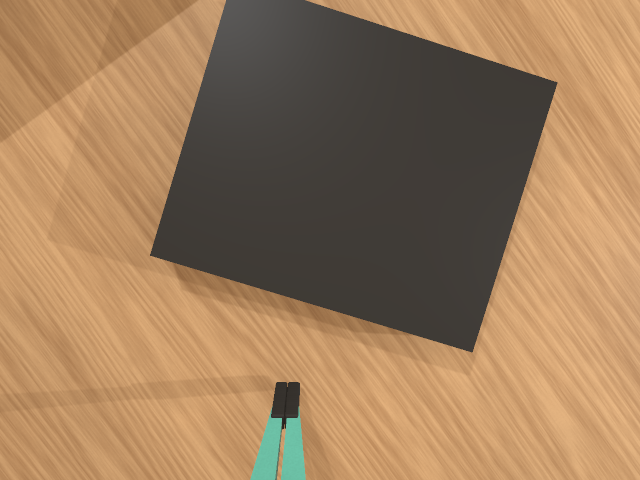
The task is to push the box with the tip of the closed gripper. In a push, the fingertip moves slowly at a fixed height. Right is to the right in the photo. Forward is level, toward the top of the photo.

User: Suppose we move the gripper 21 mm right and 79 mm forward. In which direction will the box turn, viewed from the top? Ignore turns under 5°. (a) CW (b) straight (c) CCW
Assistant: b

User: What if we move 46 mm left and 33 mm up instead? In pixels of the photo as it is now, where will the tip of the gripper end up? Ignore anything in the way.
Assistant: [157, 427]

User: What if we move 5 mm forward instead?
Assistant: [287, 378]
